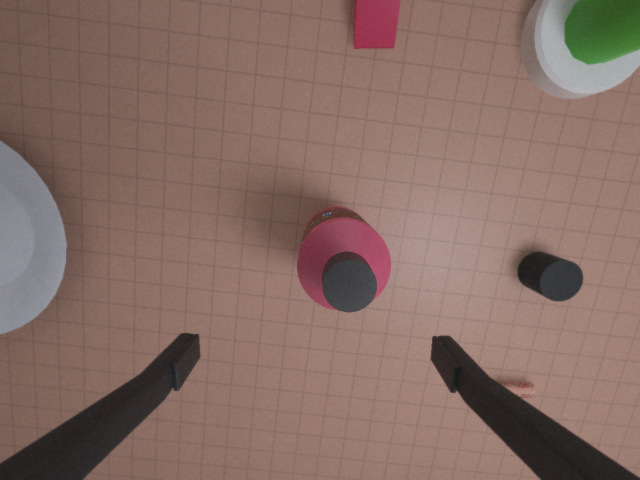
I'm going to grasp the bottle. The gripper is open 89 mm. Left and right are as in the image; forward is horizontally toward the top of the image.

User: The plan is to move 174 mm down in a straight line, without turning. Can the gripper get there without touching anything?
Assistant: No.
